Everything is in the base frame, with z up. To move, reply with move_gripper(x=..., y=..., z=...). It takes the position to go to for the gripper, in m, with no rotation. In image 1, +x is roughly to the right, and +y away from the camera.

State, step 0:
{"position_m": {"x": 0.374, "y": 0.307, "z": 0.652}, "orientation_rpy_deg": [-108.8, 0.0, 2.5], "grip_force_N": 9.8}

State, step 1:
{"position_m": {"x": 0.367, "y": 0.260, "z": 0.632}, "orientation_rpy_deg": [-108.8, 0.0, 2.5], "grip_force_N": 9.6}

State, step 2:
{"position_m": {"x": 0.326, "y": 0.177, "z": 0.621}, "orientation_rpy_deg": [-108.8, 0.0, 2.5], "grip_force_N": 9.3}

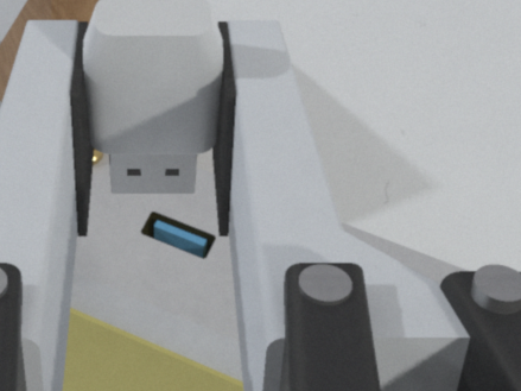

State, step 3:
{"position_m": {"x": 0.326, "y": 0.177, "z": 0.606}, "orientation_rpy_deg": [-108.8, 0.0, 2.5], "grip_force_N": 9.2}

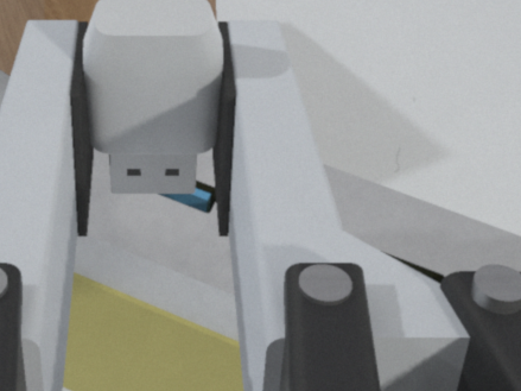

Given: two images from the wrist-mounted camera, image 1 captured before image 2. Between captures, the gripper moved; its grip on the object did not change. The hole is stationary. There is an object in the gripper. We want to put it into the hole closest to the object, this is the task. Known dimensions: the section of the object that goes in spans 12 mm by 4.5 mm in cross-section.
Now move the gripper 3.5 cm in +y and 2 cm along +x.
move_gripper(x=0.346, y=0.212, z=0.606)

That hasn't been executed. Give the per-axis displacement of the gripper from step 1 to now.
{"x": -0.041, "y": -0.083, "z": -0.026}

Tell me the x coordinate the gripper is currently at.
0.326
